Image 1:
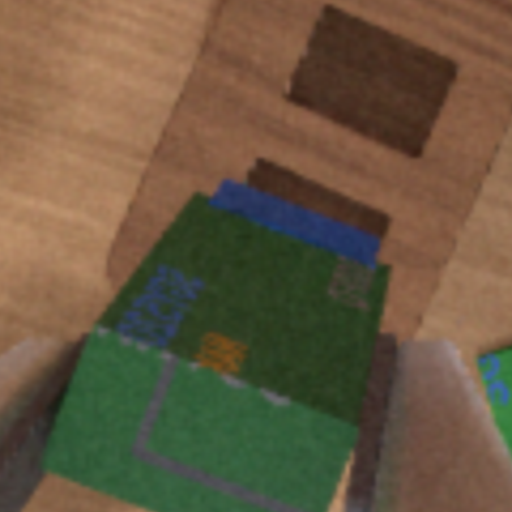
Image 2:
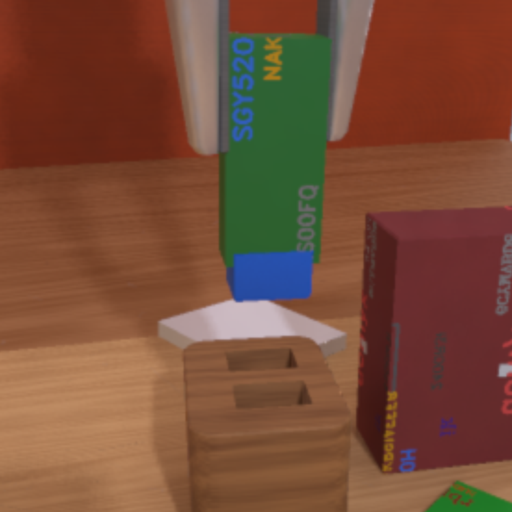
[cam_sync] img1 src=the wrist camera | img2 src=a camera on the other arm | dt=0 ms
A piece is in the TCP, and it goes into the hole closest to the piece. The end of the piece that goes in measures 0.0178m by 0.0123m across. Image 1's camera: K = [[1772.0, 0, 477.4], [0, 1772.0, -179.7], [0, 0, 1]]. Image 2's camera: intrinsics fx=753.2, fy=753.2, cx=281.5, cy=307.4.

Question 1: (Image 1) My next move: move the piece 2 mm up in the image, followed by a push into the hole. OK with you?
No. That move goes the wrong way. Swing the piece's rear end 3.2 degrees up in the image, pivoting on its tip. Turn it 3.0 degrees clockwise, as seen from its rear end. Move the piece 2 mm down in the image. Then slide it straight in.

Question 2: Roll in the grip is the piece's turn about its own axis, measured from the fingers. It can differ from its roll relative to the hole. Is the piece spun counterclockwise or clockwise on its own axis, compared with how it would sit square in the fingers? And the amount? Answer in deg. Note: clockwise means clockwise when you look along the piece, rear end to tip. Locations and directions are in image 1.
Clockwise, 21.3 degrees
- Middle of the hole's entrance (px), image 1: [303, 234]
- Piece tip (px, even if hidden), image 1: [282, 260]
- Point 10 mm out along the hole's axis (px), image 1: [295, 250]
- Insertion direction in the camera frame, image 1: [-0.01, 0.06, 1.00]
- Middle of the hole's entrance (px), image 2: [271, 394]
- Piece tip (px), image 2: [267, 290]
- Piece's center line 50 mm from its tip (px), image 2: [272, 64]
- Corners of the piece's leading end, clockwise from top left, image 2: [228, 282], [297, 278], [309, 298], [235, 302]
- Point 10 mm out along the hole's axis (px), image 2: [271, 356]
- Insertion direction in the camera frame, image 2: [-0.01, 0.93, 0.36]
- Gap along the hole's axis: 26 mm
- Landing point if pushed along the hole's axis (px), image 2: [267, 391]
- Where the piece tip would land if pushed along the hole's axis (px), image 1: [304, 218]
